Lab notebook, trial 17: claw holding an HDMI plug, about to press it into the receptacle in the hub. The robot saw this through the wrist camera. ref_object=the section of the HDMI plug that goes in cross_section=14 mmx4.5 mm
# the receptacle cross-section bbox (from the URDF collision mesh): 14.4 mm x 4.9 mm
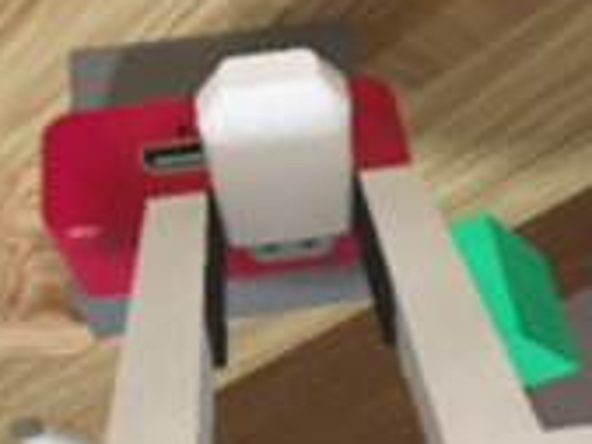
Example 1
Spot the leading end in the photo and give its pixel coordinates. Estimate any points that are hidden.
[291, 248]
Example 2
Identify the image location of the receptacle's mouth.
[185, 155]
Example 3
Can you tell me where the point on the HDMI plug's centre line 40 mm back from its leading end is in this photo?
[270, 82]
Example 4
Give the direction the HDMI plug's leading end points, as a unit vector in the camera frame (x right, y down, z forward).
[0.06, 0.60, 0.79]
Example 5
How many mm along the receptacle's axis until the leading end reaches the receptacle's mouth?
3.4 mm
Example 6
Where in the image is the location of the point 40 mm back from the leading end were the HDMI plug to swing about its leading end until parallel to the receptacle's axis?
[287, 107]
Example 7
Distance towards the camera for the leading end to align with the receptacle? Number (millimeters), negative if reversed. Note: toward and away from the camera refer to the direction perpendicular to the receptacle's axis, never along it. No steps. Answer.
-22.5
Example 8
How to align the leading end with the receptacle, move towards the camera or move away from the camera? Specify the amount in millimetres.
Away, 22.5 mm
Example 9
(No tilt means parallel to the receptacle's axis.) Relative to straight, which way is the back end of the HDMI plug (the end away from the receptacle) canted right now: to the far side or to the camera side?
Far side
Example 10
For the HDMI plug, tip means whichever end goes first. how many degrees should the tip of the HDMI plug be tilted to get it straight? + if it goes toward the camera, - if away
-6°
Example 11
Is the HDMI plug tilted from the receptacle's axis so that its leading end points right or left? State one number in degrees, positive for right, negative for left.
2
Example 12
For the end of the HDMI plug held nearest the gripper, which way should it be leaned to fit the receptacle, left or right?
right
